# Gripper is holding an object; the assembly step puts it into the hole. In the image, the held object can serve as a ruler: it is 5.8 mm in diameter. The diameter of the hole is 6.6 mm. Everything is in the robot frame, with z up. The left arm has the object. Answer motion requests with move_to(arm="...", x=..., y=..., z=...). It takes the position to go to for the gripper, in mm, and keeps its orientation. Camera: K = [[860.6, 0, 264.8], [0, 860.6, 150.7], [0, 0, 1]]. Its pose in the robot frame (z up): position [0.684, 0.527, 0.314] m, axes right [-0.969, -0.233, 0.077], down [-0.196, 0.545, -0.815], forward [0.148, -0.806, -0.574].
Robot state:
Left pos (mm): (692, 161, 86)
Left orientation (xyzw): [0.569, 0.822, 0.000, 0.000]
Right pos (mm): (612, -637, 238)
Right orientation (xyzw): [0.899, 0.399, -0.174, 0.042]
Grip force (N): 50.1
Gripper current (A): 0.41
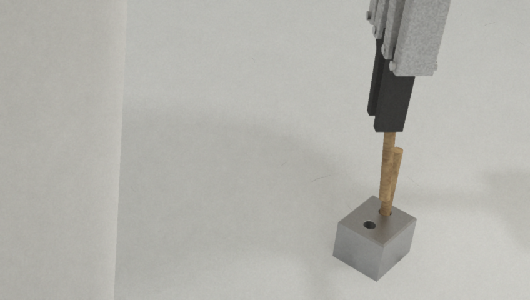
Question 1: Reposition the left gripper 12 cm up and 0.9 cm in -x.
move_to(arm="left", x=683, y=161, z=206)
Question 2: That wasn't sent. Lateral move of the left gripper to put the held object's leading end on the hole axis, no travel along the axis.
move_to(arm="left", x=697, y=159, z=86)
